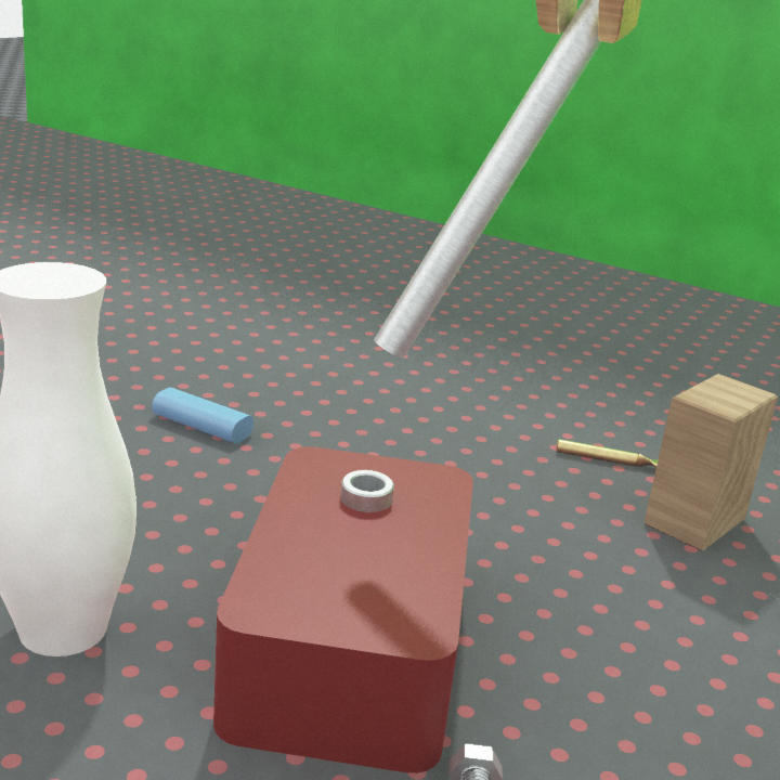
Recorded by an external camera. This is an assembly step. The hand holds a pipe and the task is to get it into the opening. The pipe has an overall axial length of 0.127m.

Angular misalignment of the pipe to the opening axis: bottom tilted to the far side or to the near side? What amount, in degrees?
near side, 12.9 deg

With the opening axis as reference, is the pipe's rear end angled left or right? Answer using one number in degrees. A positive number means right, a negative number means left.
25.9

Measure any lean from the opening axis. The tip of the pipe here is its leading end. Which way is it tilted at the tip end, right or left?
left

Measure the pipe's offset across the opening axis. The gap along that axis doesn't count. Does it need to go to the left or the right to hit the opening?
left

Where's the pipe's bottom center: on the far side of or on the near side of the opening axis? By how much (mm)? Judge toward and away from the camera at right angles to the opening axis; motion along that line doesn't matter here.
near side, 3 mm

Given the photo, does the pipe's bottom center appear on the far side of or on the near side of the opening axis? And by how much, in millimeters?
near side, 3 mm

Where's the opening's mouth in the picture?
(368, 482)

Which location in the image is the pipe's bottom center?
(388, 348)

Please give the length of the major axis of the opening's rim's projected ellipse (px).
34 px

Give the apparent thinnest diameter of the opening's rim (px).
17 px

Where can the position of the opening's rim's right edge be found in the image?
(385, 483)

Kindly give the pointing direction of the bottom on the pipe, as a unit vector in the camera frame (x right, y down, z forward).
[-0.52, 0.83, 0.18]

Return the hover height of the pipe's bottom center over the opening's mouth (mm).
37 mm

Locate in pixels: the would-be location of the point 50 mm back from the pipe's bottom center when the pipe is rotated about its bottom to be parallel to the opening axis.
(411, 125)

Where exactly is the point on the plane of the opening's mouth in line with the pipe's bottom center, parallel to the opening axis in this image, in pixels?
(374, 489)
